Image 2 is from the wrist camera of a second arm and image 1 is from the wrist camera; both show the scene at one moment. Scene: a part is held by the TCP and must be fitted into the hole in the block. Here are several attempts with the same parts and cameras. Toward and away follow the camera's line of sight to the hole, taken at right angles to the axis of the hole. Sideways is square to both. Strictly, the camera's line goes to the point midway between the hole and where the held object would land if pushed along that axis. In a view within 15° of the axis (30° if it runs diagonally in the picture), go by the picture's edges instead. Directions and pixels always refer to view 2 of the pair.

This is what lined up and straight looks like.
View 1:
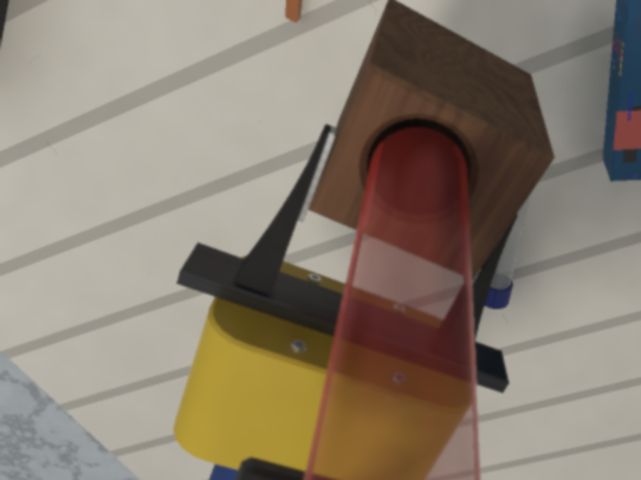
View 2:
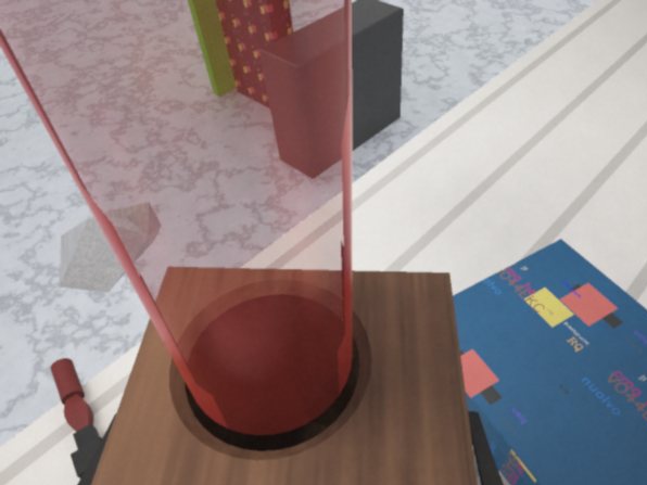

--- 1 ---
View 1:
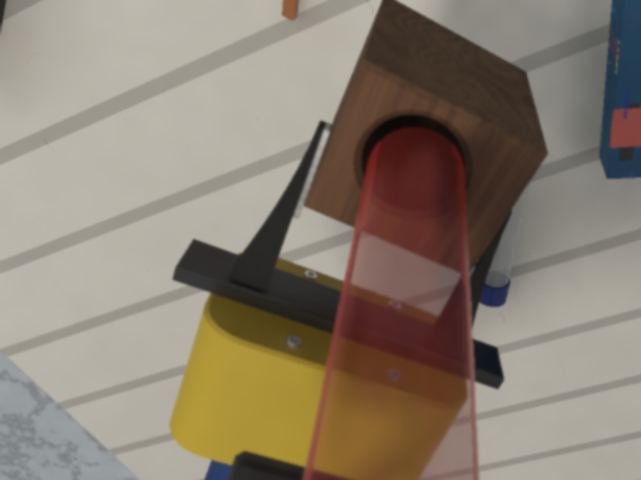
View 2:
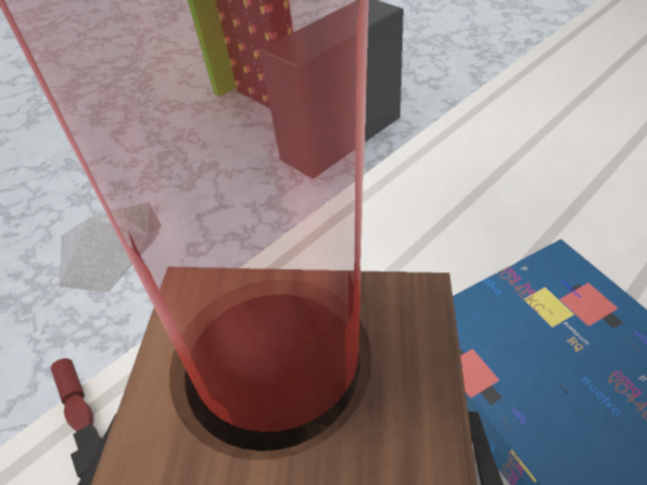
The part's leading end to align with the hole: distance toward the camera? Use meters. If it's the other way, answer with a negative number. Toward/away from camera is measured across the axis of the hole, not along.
-0.0004

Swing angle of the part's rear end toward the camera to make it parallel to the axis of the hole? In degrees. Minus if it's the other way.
0.0
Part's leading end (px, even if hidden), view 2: (276, 353)
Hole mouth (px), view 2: (271, 358)
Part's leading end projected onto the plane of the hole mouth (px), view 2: (277, 358)
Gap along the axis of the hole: 0.0015 m

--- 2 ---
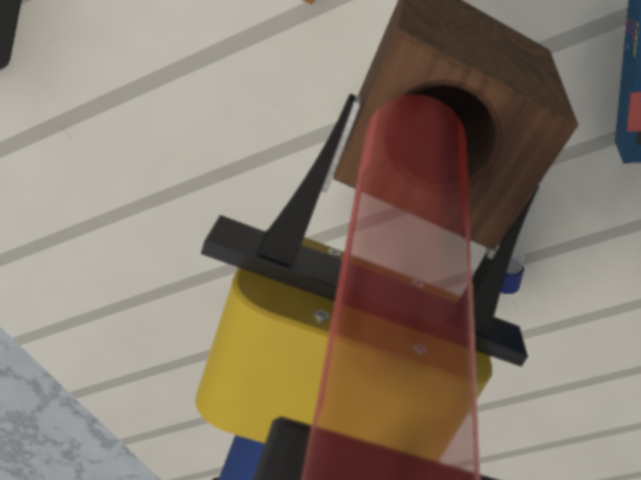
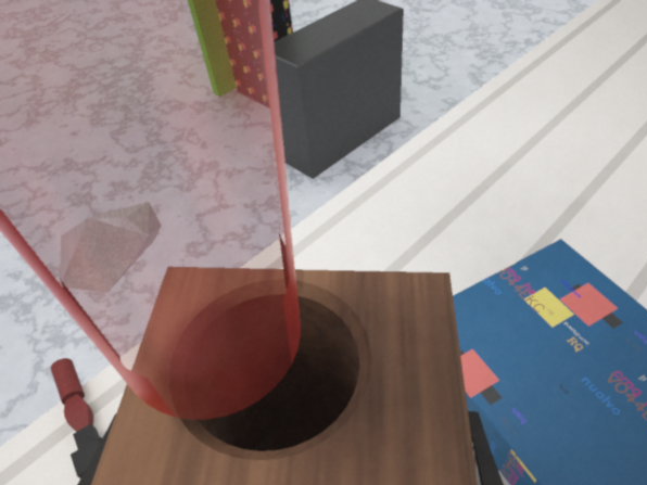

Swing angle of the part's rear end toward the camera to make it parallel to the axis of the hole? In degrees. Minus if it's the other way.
-4.6
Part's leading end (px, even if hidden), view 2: (213, 335)
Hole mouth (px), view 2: (271, 358)
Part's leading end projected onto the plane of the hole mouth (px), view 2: (223, 360)
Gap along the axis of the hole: 0.0079 m

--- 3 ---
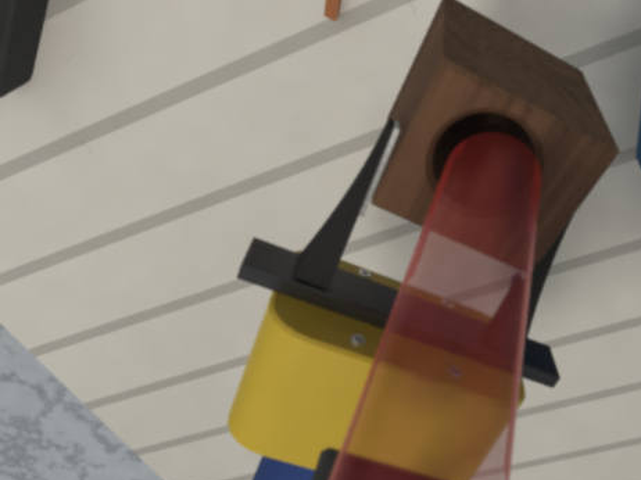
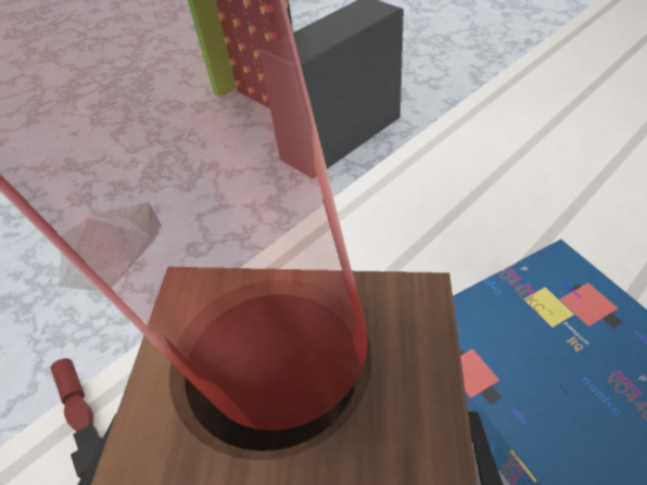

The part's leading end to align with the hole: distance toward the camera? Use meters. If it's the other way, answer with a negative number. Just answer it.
-0.0011

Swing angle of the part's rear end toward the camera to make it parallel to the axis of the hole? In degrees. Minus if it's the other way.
-1.2
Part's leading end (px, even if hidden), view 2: (284, 347)
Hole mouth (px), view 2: (271, 358)
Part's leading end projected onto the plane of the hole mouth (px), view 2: (287, 360)
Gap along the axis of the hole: 0.0039 m
